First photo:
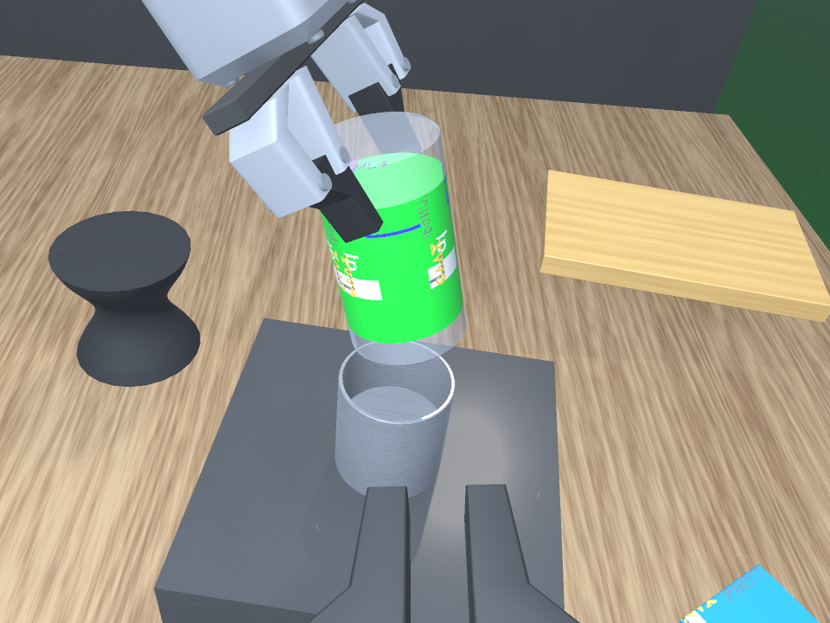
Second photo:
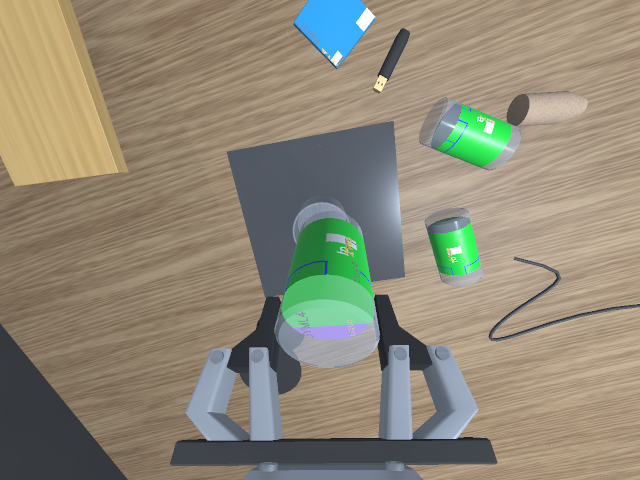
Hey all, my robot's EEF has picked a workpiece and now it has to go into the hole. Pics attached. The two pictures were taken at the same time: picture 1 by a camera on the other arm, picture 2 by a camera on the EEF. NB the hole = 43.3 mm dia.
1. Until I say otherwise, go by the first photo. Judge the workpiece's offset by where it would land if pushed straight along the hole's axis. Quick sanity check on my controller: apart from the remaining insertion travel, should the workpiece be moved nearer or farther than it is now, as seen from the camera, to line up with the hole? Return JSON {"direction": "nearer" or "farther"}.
{"direction": "farther"}
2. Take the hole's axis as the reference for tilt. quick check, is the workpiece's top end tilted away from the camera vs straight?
yes
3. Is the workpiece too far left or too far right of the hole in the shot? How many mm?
Right, 2.4 mm
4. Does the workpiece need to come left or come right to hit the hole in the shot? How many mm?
Left, 2.4 mm
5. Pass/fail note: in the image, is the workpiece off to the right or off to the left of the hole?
Off to the right
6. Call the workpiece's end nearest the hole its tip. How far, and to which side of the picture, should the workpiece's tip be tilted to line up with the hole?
14.5° to the left
